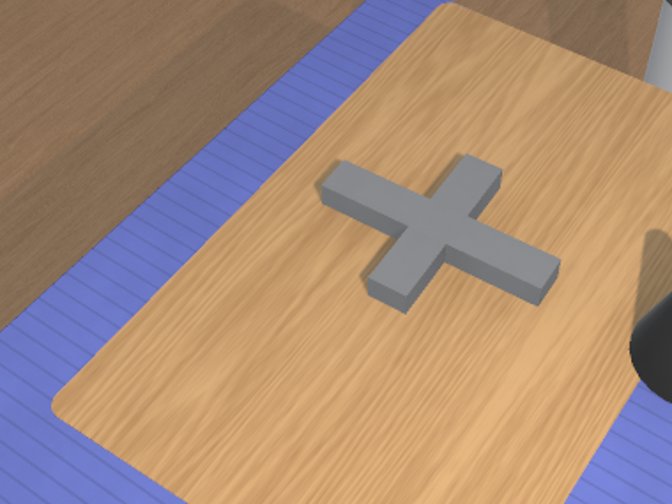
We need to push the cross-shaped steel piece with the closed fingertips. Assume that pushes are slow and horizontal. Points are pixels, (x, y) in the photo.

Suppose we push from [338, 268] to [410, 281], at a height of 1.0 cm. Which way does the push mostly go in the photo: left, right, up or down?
right

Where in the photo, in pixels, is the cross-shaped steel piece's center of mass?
[437, 230]

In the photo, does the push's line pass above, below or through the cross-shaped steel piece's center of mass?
Below it

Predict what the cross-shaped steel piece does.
It slides, and turns counterclockwise by about 25° (seen from above).
